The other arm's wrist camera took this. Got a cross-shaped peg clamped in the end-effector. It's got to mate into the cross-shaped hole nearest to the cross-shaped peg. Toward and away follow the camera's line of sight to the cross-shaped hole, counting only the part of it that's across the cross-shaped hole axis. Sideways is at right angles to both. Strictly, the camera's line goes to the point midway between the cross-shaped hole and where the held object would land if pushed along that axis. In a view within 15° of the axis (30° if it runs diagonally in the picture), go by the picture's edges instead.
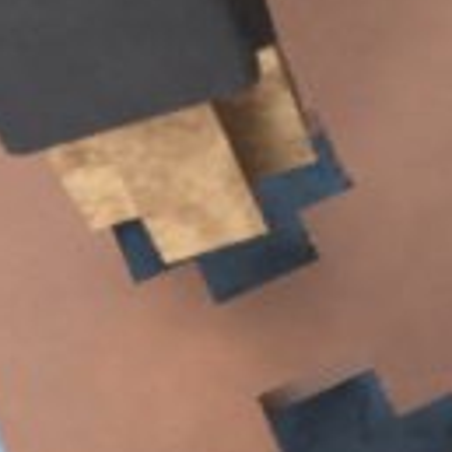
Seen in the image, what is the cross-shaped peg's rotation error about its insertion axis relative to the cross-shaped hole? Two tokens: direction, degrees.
clockwise 9
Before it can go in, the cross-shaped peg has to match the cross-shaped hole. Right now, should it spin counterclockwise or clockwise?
counterclockwise
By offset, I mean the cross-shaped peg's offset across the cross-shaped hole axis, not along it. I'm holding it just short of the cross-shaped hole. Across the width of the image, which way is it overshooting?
To the left.
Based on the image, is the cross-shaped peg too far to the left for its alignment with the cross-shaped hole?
Yes
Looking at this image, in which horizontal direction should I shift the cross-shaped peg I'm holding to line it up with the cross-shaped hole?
To the right.
